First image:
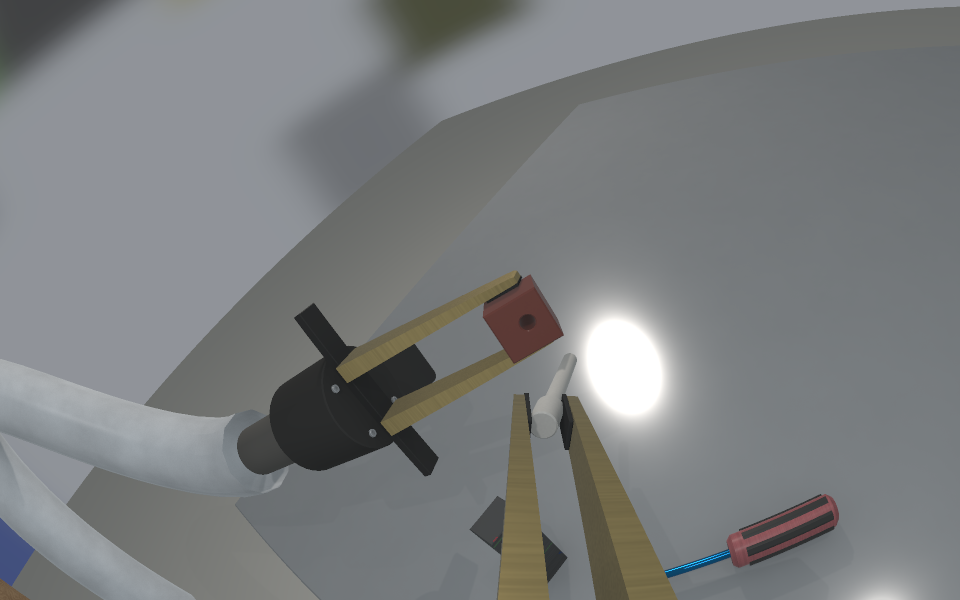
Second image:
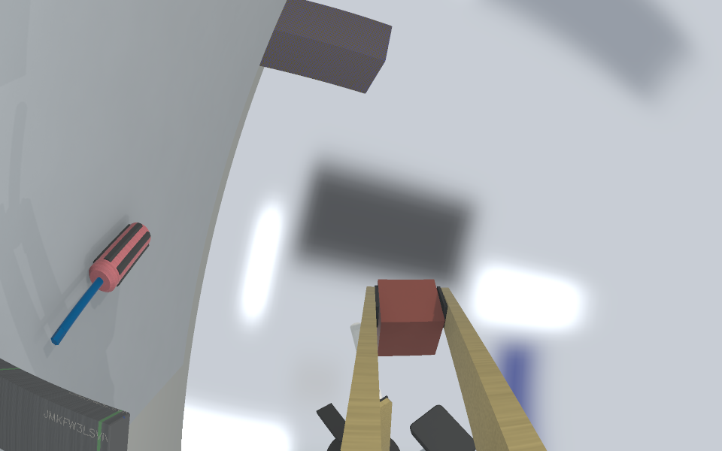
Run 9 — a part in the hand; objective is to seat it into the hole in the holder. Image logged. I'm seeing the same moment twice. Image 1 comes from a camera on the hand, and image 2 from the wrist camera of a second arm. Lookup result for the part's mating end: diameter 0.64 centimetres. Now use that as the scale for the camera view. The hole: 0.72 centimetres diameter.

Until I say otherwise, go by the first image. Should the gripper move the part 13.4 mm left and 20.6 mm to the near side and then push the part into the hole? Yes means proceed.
No. Swing the part's back end 14° right and 9° to the far side, pivoting on its tip. Then make that move, and slide it straight in.
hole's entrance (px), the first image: [527, 322]
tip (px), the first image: [569, 359]
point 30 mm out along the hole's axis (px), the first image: [532, 348]
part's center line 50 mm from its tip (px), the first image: [550, 406]
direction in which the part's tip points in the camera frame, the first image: [0.31, -0.21, 0.93]
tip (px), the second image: [356, 326]
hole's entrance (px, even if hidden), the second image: [404, 331]
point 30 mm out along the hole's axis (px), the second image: [398, 365]
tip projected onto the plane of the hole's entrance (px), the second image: [356, 319]
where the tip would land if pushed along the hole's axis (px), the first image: [568, 355]
